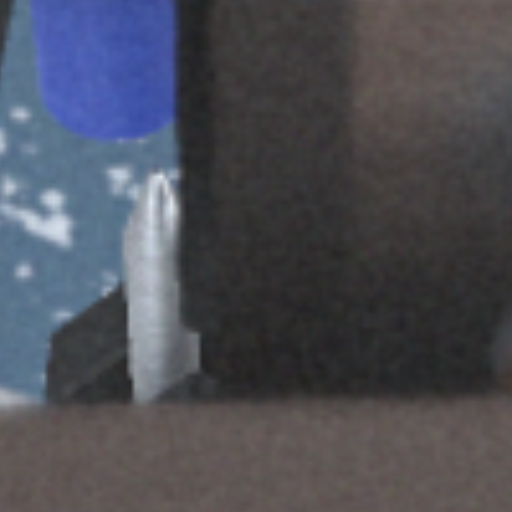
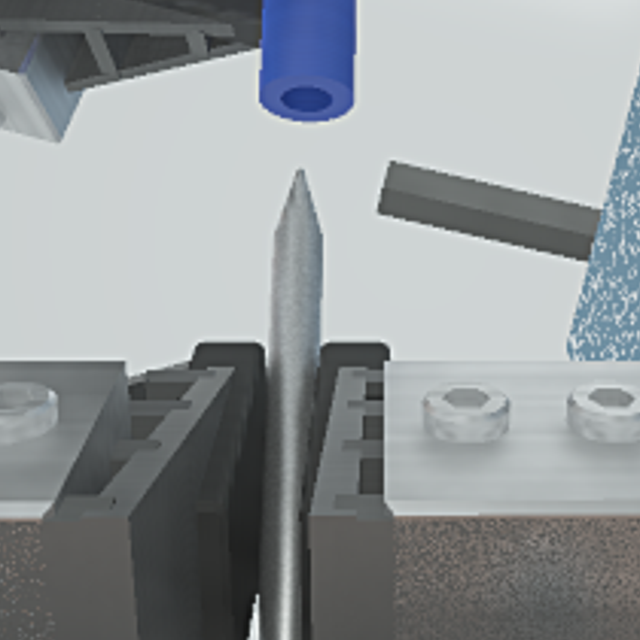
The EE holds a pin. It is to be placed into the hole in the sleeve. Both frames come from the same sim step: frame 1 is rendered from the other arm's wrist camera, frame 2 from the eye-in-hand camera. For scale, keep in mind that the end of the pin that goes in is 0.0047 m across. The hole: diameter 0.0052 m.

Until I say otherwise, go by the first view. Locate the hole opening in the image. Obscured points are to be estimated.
[119, 74]
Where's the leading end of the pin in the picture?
[156, 169]
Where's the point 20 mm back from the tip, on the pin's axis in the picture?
[164, 351]
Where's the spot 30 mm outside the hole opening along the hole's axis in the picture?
[136, 357]
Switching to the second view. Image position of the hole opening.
[306, 99]
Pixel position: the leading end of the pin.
[300, 170]
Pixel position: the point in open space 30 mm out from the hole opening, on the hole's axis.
[297, 390]
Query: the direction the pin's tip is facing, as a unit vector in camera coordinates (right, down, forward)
[-0.01, -0.93, 0.38]
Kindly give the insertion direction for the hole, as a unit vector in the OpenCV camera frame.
[-0.01, -0.93, 0.38]
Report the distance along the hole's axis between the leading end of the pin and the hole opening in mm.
8.9 mm
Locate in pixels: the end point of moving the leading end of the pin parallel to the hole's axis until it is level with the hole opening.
[303, 89]
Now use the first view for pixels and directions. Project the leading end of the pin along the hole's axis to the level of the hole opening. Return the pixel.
[151, 76]
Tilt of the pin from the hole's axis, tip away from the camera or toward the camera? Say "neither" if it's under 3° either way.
neither
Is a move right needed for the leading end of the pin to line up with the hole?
No
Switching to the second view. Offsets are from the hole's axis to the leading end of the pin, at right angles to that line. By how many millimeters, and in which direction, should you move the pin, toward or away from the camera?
1.9 mm away from the camera
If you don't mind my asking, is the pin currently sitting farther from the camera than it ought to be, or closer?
closer
